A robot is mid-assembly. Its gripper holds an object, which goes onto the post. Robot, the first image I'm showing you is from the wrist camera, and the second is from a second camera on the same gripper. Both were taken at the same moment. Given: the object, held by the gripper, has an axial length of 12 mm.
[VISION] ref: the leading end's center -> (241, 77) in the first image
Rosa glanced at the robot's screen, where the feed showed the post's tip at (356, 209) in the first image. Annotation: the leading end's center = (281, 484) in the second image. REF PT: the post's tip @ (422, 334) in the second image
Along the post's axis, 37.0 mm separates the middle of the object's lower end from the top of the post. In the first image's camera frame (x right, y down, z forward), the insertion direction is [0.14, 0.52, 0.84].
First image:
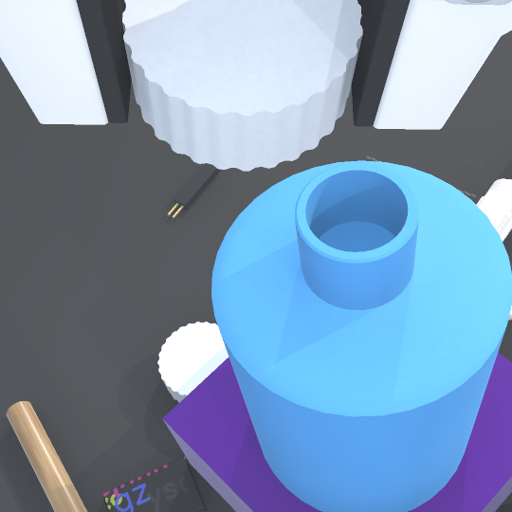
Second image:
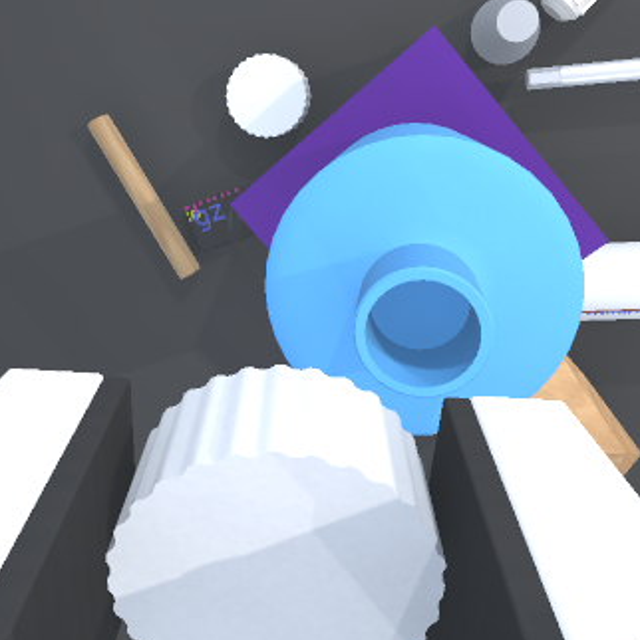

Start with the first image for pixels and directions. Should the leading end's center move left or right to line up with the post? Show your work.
Leading end at (241, 77), post at (356, 209)
Gap along the axis ≈ 37.0 mm
Pushed straight on, it lands at (271, 235)
Its miss has a component of 87.2 px left
Scale that way ≈ 5.78 px/mm
Offset = 87.2 / 5.78 = 15.1 mm
So: right

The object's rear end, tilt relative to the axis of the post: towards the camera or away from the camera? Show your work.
If it were straight, the object would be seen about 47° from end-on
It's seen about 38° from end-on
Its rear end leans 47 - 38 = 9° towards the camera, so its leading end points away from the camera
So: towards

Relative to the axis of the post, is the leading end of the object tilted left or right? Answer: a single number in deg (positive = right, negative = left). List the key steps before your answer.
Leading end at (241, 77)
10 mm back along its center line: (242, 25)
If it were straight, that would be at (230, 16)
The difference has a component of 11.6 px right
At about 8.23 px/mm, that's 11.6 / 8.23 = 1.4 mm
Its rear end leans asin(1.4 / 10) = 8° that way, so its leading end points left
So: -8

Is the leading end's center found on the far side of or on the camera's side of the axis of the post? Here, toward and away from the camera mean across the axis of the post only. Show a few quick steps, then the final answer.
The first image: leading end at (241, 77), post at (356, 209)
The second image: leading end at (281, 484), post at (422, 334)
Let g be the gap along the axis, d the offset away from the first image's camera, and s the offset to the right in the first image
s ≈ -15.1 mm
In the first image it looks 18.0 mm out along the axis: 0.59 g + 0.8 d + 0.08 s = 18.0
In the second image it looks 14.2 mm out along the axis: 0.35 g - 0.93 d + 0.14 s = 14.2
Solving: g = 37.3 mm, d = -3.5 mm
So: camera's side
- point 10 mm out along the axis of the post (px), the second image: (424, 360)
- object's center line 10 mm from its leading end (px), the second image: (276, 568)
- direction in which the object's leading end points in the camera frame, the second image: [0.02, -0.37, 0.93]
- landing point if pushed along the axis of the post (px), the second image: (324, 348)

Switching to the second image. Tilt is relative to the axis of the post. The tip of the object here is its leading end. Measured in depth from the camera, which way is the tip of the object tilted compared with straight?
Toward the camera
